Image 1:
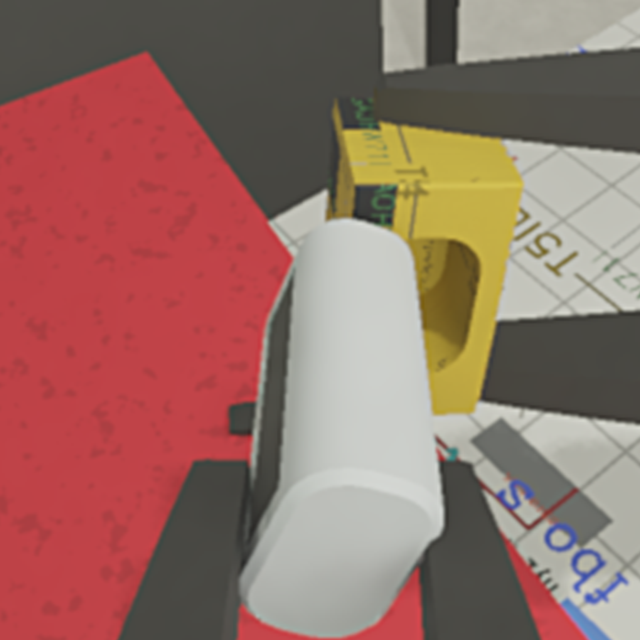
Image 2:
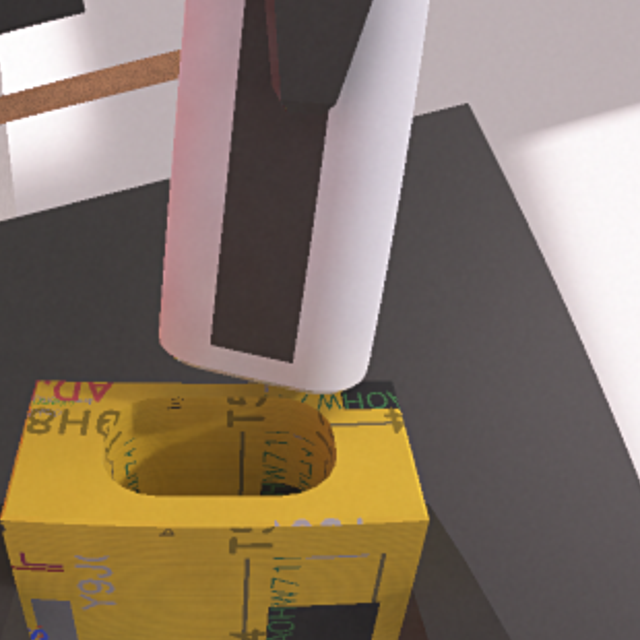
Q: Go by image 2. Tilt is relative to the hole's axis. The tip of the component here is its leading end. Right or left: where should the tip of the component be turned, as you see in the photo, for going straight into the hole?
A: right

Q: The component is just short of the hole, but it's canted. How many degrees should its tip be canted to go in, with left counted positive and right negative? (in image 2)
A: -5°

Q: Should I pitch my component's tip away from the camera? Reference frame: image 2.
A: Yes.

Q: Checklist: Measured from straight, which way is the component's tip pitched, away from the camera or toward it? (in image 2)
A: The tip is pitched 7° toward the camera.

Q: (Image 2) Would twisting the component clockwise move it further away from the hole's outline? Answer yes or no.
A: Yes

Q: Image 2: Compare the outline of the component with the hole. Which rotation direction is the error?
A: Clockwise

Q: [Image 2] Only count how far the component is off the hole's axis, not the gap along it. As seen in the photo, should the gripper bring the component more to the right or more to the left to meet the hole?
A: It should bring it more to the left.

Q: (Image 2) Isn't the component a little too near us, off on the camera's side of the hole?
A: No

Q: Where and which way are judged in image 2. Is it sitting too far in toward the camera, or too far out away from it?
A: Too far out away from it

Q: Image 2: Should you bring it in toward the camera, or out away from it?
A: In toward the camera

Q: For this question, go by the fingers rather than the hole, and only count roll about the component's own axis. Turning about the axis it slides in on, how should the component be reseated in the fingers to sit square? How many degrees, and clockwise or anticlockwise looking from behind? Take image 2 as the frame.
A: 21 degrees anticlockwise
